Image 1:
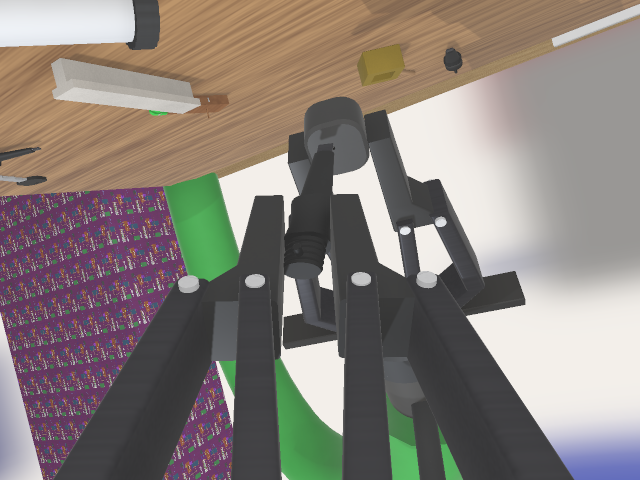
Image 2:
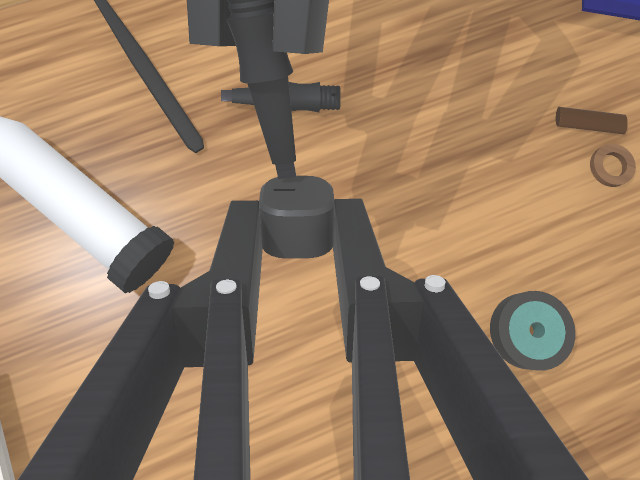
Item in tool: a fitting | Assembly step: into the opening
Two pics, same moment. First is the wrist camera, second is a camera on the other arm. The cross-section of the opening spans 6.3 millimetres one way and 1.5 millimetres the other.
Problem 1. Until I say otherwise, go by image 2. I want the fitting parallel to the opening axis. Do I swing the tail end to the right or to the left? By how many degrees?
9° right

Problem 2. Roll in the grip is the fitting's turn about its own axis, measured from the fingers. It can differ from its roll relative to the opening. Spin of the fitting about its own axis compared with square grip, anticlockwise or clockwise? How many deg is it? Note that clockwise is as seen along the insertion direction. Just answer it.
15° anticlockwise

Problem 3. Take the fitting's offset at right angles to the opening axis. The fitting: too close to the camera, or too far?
Too far

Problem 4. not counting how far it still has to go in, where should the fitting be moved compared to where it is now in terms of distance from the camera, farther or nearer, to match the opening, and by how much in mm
nearer, 3.7 mm
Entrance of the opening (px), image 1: (326, 149)
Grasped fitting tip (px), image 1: (326, 144)
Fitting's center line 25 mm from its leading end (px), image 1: (316, 192)
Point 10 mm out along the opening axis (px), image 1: (327, 166)
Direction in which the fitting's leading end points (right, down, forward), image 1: [0.13, -0.74, 0.66]
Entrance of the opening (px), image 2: (284, 189)
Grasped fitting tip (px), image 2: (287, 177)
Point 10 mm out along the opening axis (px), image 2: (283, 159)
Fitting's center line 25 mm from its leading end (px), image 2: (271, 98)
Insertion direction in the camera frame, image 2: [-0.01, 0.83, 0.55]
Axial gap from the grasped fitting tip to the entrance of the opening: 2.2 mm
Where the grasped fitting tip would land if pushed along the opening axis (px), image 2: (287, 184)
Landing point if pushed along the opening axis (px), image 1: (325, 141)
